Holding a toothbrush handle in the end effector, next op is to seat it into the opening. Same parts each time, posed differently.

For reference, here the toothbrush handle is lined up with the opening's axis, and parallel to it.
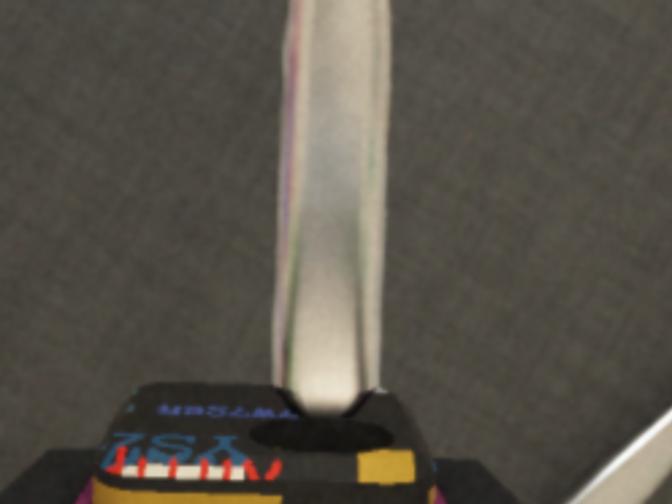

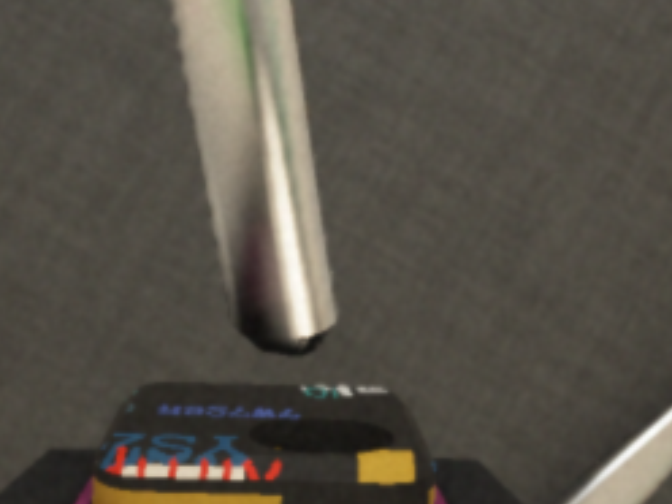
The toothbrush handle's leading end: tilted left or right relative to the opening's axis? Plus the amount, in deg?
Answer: right, 9°
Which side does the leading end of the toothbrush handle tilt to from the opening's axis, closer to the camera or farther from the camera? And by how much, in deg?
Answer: farther, 18°
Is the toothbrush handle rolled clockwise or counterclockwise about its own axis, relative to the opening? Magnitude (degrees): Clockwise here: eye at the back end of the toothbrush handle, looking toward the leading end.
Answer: clockwise, 29°
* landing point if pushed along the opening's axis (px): (284, 440)

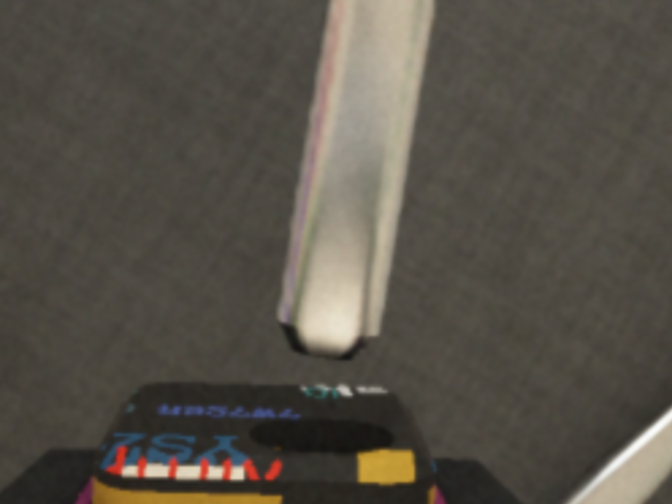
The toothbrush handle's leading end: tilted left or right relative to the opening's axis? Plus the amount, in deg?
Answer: left, 7°
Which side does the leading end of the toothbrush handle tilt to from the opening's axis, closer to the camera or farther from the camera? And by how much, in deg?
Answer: farther, 2°
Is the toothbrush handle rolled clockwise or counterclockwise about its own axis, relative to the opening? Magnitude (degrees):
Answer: 0°
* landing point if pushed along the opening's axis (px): (319, 421)

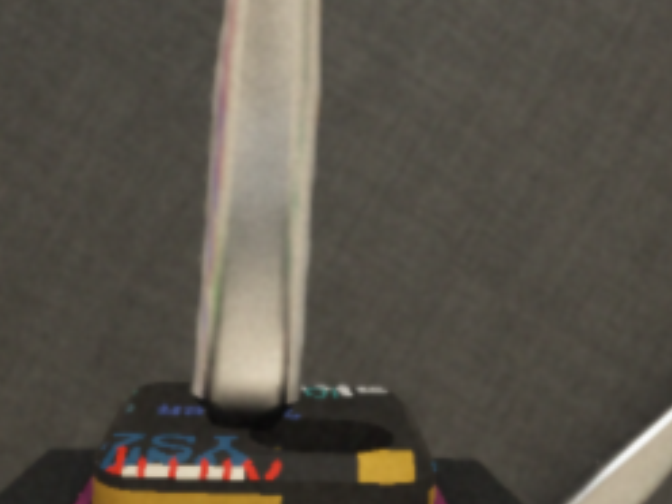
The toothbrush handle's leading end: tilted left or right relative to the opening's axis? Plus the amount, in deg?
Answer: left, 2°
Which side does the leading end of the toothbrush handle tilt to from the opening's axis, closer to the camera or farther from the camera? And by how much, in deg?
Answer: 0°
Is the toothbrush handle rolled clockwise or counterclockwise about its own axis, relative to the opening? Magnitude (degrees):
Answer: clockwise, 1°
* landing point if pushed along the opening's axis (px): (243, 425)
